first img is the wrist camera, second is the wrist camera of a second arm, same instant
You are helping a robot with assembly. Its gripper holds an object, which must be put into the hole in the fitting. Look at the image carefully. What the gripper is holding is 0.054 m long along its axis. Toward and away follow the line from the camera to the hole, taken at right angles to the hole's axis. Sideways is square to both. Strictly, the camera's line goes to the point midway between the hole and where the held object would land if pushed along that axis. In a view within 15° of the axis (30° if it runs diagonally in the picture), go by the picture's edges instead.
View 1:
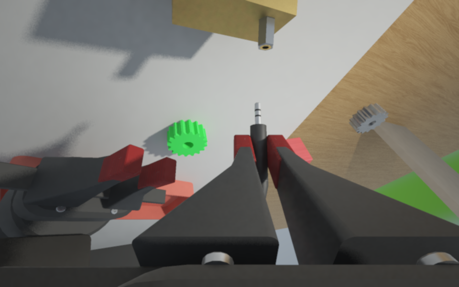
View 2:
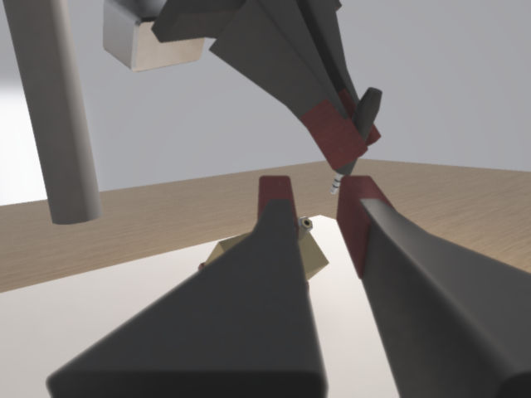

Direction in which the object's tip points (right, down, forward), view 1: [0.00, -0.99, 0.17]
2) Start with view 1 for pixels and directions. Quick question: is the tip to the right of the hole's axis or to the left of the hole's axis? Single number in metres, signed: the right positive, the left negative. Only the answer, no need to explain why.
-0.0031
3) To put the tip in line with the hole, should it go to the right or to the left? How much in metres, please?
0.0031 m right
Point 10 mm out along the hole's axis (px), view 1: x=264, y=65
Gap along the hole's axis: 0.0312 m
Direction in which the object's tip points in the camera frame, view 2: [-0.20, 0.76, 0.61]
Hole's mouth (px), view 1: x=265, y=47
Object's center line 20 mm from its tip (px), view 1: x=258, y=136
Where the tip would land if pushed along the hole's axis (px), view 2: x=302, y=224
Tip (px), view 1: x=257, y=103
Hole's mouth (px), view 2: x=306, y=222
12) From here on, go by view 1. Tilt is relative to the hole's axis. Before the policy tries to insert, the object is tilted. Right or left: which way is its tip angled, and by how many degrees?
Left, 4 degrees
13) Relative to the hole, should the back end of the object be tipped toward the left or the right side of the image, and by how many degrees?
Toward the left side, 4 degrees
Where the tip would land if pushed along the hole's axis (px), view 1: x=260, y=46
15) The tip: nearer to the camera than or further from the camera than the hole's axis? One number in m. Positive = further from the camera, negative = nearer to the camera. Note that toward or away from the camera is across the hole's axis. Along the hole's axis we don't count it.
-0.0015
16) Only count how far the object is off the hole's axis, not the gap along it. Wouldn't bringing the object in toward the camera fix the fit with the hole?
No
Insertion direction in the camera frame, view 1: [0.03, -0.99, -0.13]
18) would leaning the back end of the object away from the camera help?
yes
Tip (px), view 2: x=332, y=192
